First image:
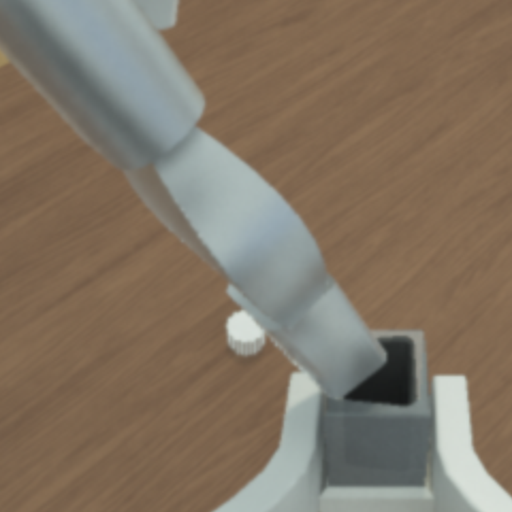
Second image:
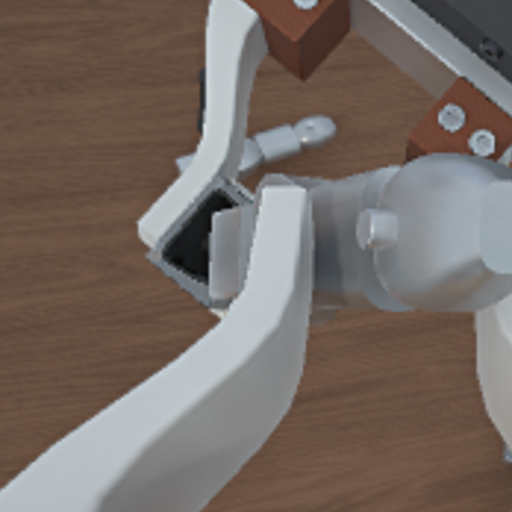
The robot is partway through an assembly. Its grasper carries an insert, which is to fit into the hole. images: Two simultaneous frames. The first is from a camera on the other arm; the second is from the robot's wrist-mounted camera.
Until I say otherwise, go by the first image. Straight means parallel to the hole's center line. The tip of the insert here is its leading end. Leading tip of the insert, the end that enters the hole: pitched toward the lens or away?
Away
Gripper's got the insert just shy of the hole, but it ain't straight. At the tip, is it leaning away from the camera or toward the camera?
Away
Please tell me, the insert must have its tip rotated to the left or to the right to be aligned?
To the left.
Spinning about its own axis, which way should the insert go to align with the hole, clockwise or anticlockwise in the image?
It should go clockwise.
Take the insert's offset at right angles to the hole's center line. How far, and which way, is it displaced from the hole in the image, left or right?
6.4 mm left
